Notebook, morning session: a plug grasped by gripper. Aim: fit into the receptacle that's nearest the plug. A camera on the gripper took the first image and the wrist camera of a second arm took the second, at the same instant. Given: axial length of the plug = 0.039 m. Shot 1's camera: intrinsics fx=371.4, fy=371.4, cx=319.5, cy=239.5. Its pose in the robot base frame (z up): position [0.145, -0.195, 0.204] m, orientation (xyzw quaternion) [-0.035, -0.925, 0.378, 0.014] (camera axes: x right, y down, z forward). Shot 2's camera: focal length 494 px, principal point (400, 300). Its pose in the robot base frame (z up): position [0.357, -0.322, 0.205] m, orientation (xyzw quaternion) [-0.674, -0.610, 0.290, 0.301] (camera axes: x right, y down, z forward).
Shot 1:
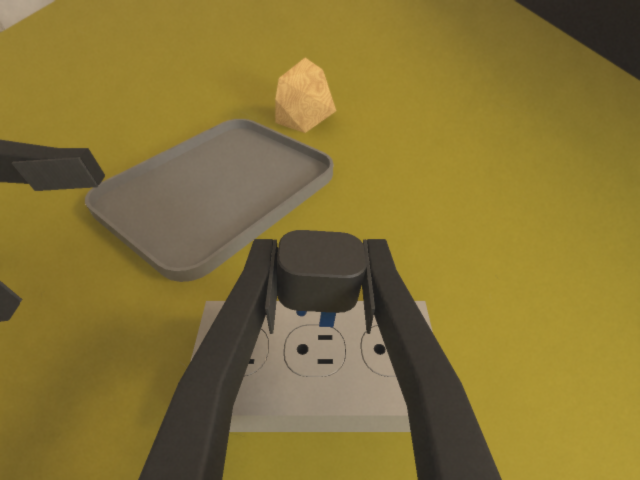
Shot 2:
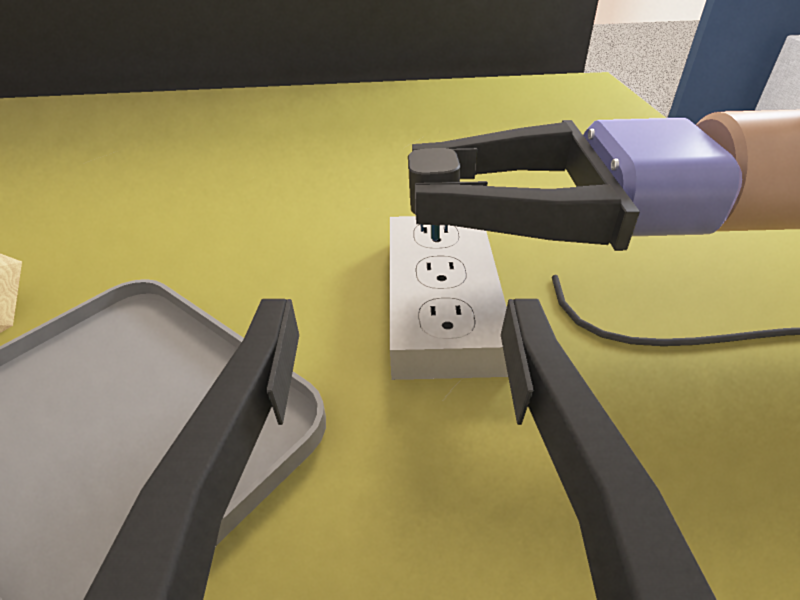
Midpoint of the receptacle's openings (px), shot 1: (314, 349)
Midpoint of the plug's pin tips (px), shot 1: (314, 313)
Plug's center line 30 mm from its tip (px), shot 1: (320, 268)
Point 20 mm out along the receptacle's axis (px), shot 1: (314, 327)
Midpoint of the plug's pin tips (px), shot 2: (434, 233)
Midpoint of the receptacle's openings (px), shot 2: (440, 271)
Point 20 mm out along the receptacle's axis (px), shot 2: (441, 241)
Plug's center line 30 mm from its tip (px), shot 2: (433, 178)
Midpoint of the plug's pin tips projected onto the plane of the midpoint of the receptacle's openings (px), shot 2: (433, 271)
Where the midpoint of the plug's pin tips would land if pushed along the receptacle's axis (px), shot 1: (315, 341)
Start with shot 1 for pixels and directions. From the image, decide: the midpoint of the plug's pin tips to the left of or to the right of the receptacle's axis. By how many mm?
0 mm
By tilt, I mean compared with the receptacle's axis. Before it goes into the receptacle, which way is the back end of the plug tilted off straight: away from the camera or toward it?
The back end is tilted 2° away from the camera.
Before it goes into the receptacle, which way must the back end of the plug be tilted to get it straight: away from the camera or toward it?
The back end must be tilted 2° toward the camera.
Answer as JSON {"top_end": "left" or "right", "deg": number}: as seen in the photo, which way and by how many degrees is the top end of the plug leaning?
{"top_end": "right", "deg": 5}
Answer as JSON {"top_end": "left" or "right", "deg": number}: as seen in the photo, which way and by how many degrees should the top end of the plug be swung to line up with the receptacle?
{"top_end": "left", "deg": 5}
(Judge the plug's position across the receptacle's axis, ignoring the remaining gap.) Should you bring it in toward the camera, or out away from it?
In toward the camera
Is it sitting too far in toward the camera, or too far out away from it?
Too far out away from it
